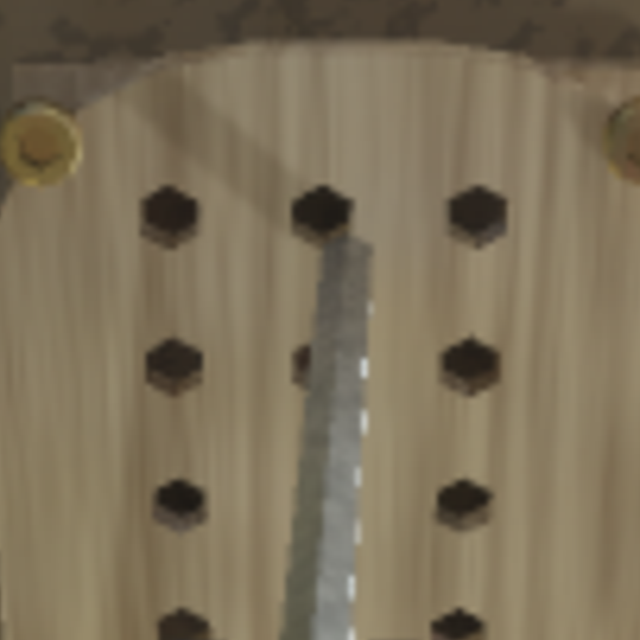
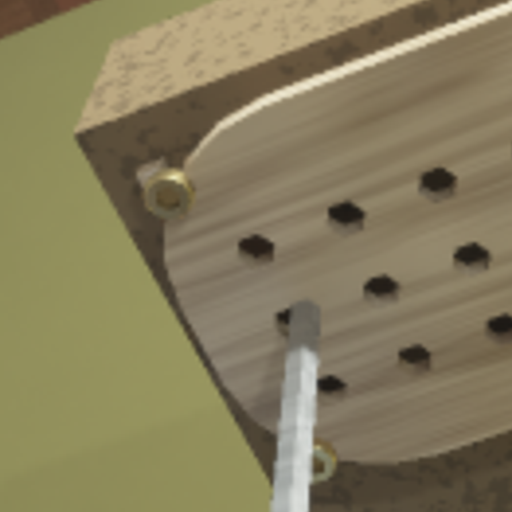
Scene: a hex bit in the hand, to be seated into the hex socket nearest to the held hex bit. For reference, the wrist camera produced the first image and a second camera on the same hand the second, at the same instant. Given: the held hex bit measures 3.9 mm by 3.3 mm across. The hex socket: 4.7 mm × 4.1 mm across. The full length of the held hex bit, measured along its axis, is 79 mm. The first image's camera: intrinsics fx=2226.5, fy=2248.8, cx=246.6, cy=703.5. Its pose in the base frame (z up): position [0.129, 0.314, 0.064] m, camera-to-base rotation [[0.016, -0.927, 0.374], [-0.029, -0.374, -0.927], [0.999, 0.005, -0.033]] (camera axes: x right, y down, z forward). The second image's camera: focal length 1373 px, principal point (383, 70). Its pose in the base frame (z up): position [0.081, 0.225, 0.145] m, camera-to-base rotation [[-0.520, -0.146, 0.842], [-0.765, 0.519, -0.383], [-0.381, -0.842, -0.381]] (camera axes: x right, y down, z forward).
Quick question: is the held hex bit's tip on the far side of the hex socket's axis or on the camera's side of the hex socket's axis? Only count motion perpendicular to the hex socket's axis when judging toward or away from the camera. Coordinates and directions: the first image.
far side
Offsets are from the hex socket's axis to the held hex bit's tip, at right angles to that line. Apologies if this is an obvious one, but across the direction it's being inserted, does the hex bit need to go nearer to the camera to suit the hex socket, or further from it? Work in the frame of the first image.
nearer
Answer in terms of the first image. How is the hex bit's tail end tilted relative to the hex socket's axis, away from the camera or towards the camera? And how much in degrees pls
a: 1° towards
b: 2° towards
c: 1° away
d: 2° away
b
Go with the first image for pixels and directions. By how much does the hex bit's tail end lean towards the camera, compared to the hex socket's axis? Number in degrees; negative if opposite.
2
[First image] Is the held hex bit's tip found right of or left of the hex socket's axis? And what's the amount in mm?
right, 1.6 mm
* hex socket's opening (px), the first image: (322, 217)
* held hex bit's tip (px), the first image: (347, 258)
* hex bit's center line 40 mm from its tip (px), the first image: (323, 551)
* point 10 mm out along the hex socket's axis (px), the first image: (322, 279)
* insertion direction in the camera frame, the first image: [0.03, -0.57, 0.82]
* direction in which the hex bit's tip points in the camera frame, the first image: [0.07, -0.54, 0.84]
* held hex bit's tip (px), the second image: (305, 311)
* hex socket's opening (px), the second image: (293, 322)
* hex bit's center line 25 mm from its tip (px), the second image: (292, 468)
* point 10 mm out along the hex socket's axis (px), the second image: (288, 376)
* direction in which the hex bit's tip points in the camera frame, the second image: [0.00, -0.45, 0.89]
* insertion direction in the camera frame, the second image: [-0.01, -0.41, 0.91]
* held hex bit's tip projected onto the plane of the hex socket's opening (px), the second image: (306, 304)
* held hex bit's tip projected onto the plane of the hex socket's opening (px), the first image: (347, 251)
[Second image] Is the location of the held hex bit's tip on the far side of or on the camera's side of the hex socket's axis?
camera's side
